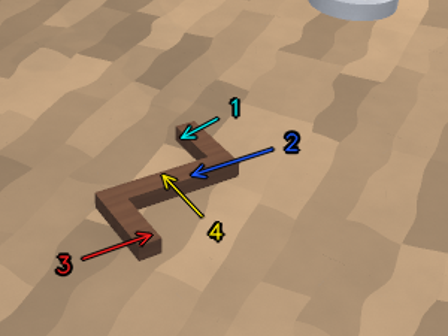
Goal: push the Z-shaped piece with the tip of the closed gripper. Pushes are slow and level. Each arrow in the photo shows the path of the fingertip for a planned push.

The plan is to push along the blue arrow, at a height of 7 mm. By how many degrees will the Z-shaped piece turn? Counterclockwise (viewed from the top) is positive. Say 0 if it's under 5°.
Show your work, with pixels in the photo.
The push goes from [272, 149] to [192, 175].
In the photo, it goes mostly left.
The center of mass is at [169, 184].
The push's line passes through the center of mass.
Pushing left, through the center of mass, slides it with almost no turn.
Answer: 0
